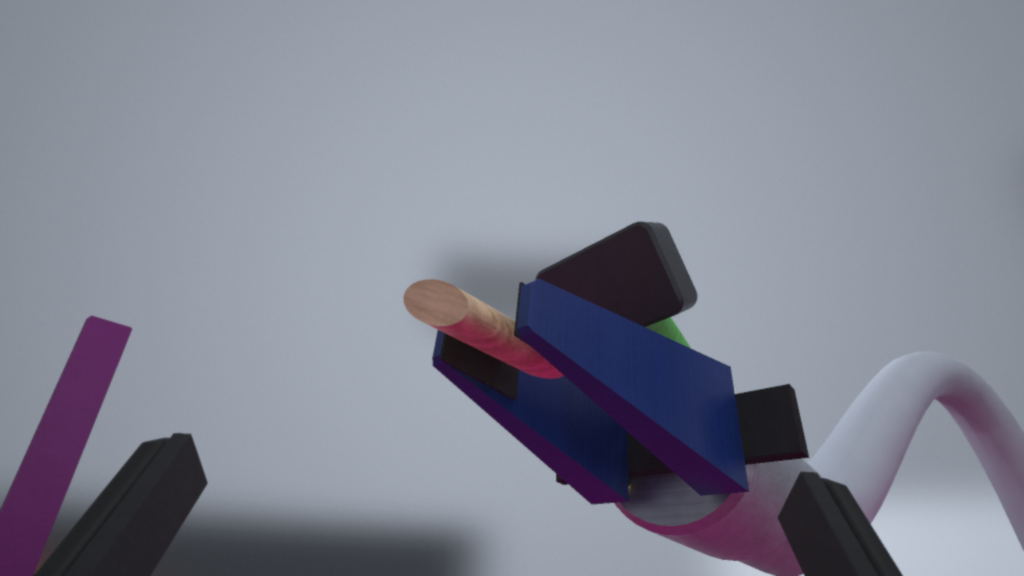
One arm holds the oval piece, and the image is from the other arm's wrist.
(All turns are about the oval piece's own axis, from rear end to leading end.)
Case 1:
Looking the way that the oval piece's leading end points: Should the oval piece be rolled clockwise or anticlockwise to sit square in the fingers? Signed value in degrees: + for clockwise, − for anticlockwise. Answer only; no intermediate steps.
30

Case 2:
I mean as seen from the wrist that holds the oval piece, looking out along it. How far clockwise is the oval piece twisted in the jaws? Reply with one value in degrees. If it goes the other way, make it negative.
-30

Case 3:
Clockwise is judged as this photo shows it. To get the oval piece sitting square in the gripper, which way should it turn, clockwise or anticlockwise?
anticlockwise
